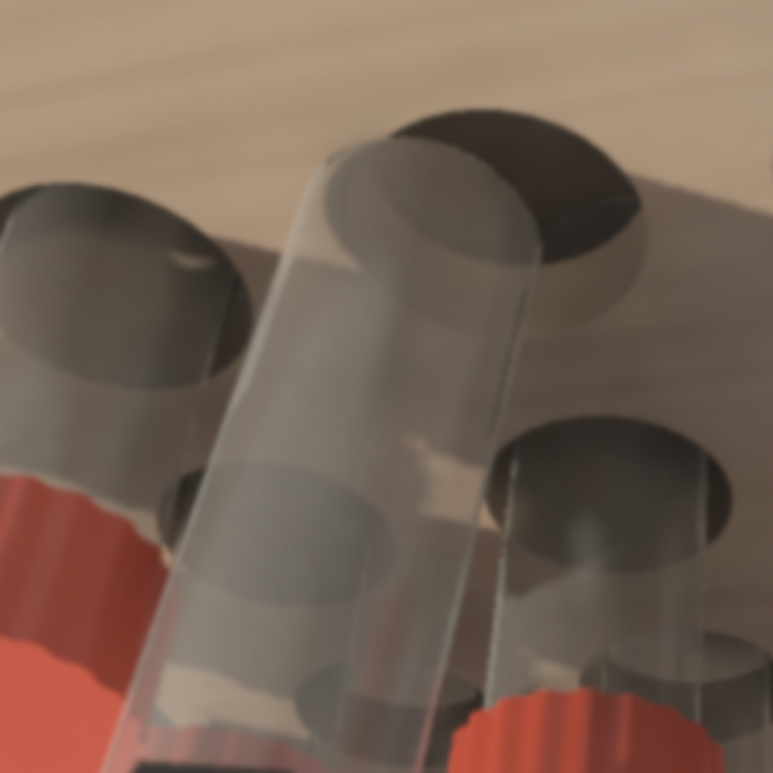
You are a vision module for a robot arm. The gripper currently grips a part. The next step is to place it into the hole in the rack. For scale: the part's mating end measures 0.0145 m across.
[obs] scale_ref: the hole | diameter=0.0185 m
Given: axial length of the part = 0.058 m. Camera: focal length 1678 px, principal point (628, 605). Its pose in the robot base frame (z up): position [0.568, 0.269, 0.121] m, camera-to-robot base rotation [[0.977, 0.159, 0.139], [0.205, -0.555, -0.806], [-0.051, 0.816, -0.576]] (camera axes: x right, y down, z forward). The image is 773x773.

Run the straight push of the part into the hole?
Not yet. Swing the part's rear end 5° right and 3° to the near side, pivoting on its tip. Move the part 4.5 mm right. Then push it straight in.

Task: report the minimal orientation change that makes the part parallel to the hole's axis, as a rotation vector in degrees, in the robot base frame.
[-3, 5, 0]

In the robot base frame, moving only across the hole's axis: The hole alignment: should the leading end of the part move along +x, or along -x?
+x

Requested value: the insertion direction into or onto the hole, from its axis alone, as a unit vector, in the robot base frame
[0.00, 0.00, -1.00]

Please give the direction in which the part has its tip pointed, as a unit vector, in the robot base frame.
[0.08, 0.05, -1.00]
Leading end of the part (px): (425, 221)
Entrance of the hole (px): (498, 231)
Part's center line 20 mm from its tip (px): (349, 481)
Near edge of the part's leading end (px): (435, 141)
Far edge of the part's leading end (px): (416, 294)

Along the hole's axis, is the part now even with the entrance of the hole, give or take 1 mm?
Yes
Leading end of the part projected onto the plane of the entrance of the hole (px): (426, 213)
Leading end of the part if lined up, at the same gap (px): (497, 240)
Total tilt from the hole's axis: 5°
